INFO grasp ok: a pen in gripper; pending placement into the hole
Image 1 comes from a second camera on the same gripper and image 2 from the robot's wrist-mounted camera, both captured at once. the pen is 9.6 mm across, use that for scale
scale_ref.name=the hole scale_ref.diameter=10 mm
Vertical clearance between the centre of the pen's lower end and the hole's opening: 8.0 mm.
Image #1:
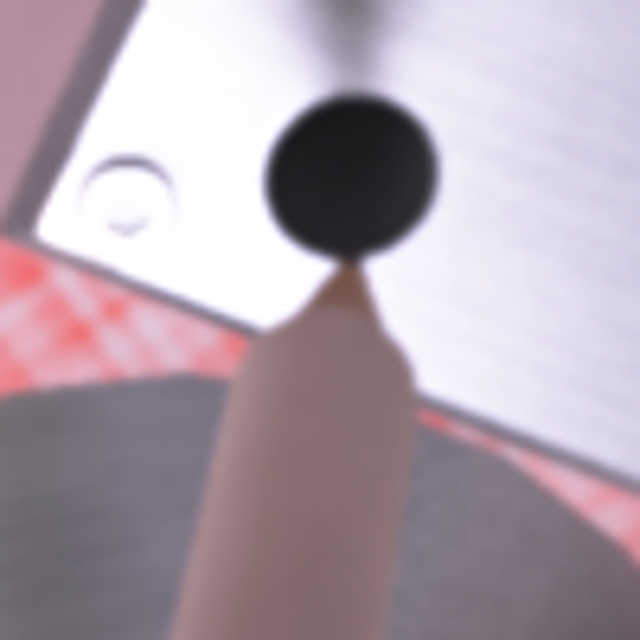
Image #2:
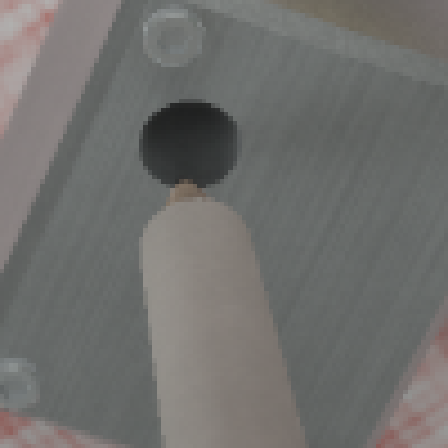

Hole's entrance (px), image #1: [350, 178]
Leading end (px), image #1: [352, 256]
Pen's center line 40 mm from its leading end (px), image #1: [288, 586]
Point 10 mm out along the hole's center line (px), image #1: [365, 257]
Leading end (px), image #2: [182, 180]
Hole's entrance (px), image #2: [190, 145]
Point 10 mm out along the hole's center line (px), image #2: [193, 193]
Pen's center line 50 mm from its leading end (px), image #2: [226, 402]
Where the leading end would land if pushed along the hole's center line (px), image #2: [180, 141]
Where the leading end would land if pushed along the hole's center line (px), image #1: [341, 194]
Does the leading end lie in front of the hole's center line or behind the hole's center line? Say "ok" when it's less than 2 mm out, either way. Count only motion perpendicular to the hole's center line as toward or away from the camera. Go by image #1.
ok
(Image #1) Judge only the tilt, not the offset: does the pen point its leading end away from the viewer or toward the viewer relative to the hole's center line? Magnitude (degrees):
Away, 5°
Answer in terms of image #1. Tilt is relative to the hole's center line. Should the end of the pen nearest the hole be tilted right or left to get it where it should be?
left
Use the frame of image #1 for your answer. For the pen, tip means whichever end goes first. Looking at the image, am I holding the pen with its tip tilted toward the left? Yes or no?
No
